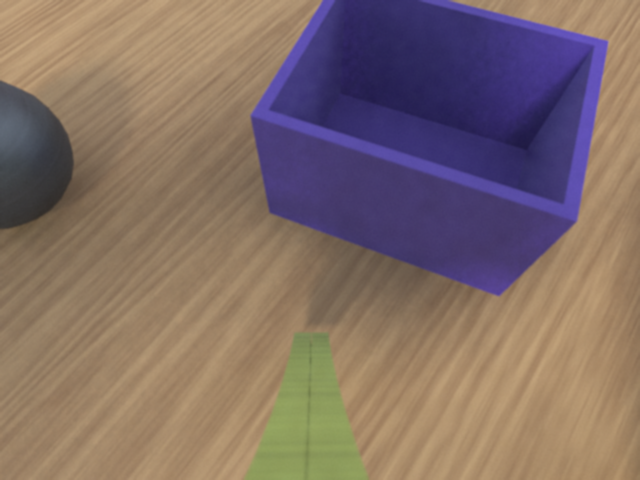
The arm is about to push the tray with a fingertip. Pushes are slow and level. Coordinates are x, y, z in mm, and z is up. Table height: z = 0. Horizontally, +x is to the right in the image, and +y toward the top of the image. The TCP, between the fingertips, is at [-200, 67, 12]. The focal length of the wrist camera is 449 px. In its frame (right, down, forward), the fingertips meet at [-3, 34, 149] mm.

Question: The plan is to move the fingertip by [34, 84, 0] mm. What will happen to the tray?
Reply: It slides, and turns clockwise by about 15° (seen from above).
